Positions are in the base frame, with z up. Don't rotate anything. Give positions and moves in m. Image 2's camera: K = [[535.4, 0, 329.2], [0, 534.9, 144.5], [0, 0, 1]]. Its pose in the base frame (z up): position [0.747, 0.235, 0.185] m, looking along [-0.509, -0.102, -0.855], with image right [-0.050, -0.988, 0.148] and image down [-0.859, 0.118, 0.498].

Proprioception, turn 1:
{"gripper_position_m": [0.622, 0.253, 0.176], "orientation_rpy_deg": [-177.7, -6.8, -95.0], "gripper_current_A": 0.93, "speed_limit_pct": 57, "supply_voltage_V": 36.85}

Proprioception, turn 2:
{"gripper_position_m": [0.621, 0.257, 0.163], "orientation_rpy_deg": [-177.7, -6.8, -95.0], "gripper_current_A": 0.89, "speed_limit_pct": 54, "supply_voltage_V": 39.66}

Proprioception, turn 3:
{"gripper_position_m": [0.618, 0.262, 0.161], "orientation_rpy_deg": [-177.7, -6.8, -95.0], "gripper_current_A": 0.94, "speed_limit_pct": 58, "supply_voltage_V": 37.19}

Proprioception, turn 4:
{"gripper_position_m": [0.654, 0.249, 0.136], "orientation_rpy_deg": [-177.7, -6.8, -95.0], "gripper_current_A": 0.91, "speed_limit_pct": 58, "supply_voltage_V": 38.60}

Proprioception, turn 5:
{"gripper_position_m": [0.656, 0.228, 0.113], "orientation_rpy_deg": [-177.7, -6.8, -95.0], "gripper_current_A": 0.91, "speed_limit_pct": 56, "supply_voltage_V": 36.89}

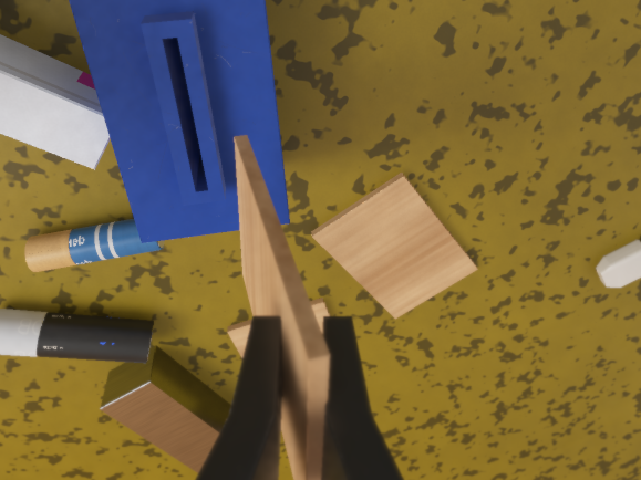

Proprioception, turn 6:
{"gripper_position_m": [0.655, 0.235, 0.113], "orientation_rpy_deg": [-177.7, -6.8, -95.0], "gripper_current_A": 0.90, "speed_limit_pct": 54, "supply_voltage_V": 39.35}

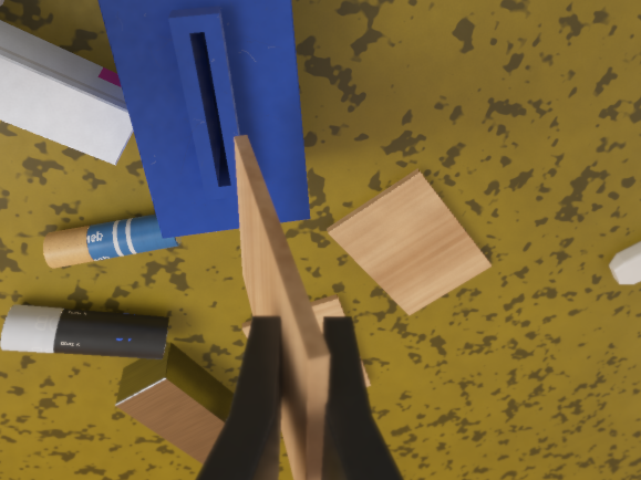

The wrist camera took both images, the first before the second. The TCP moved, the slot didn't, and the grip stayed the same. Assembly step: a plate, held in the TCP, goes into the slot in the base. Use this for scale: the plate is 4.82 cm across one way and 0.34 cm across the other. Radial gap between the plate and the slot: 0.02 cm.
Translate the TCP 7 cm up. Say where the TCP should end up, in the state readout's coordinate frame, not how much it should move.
[0.655, 0.235, 0.183]
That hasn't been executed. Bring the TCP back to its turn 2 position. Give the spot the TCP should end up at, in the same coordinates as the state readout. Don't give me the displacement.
[0.621, 0.257, 0.163]
